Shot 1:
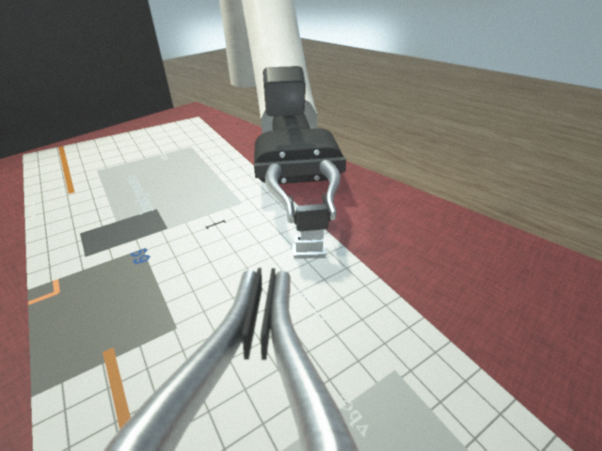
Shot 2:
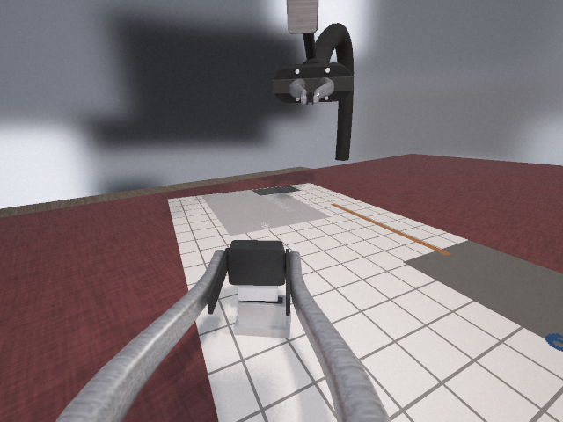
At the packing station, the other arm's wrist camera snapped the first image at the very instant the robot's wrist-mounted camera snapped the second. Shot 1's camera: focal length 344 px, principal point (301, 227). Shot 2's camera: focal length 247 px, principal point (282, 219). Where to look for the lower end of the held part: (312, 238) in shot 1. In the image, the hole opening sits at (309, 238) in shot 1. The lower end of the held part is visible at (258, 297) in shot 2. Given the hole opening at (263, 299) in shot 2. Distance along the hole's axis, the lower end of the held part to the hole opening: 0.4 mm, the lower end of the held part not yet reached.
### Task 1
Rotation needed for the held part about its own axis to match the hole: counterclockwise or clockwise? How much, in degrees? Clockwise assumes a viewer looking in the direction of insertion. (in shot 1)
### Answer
clockwise, 4.6 degrees

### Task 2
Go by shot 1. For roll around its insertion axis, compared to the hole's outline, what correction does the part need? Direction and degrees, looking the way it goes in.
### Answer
Clockwise 4.6°

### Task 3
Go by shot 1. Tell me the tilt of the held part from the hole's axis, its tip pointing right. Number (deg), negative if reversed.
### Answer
+1.4

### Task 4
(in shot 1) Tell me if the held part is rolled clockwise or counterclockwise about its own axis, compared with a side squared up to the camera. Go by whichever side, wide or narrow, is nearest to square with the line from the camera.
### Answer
counterclockwise

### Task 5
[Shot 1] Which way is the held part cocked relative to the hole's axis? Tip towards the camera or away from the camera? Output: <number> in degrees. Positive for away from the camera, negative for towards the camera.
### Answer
-3.8
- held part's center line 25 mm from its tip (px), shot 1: (311, 212)
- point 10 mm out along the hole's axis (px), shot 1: (309, 228)
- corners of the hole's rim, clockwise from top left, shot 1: (297, 236), (320, 236), (321, 240), (297, 240)
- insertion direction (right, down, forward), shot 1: [0.01, 0.78, 0.63]
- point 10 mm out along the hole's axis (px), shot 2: (262, 281)
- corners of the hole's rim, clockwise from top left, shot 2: (244, 294), (283, 297), (282, 304), (241, 301)
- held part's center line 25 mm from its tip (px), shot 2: (256, 253)
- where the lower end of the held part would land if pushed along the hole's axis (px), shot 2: (258, 298)
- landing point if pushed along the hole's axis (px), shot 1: (312, 238)
